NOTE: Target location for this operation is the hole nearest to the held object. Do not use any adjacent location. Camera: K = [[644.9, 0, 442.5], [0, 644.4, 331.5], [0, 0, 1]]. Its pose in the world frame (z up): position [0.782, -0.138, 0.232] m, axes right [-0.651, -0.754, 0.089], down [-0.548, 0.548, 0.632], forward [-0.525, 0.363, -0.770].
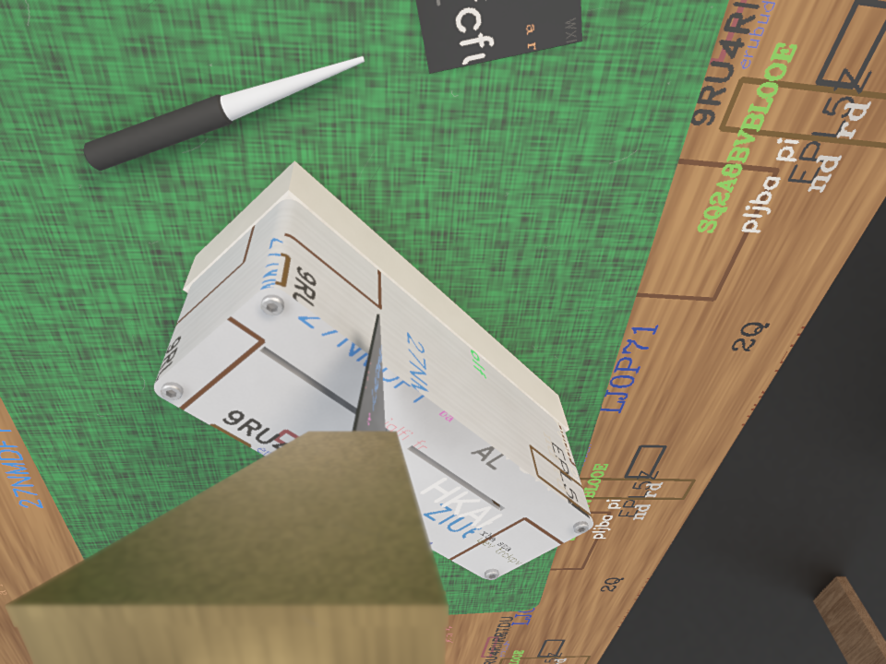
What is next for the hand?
Swing the held object's rear end 6° right and 12° to the far side, pivoting on its tip. Roll it 41° counterclockwise, as seen from its rear end. Shift the held object 16.7 mm left and 7.5 mm to the far side. Then guide it straight in.
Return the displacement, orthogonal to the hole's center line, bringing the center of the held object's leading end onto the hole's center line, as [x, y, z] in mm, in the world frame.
[7.0, 16.9, 0.0]
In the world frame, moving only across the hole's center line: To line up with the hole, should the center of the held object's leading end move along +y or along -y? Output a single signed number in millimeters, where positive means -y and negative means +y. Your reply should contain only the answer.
-16.9
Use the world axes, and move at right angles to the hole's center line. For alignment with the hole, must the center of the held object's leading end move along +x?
yes
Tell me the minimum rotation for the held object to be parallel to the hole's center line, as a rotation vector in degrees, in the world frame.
[-4, -13, 0]
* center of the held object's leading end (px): [382, 390]
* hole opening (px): [329, 393]
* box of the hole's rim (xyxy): [259, 346, 391, 435]
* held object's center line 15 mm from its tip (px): [378, 417]
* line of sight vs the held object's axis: 33°
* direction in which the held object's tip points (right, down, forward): [0.00, -0.45, 0.89]
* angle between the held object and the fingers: 0°
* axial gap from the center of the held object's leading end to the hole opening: 5.9 mm
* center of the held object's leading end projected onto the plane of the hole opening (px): [382, 377]
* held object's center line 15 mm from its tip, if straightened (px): [383, 425]
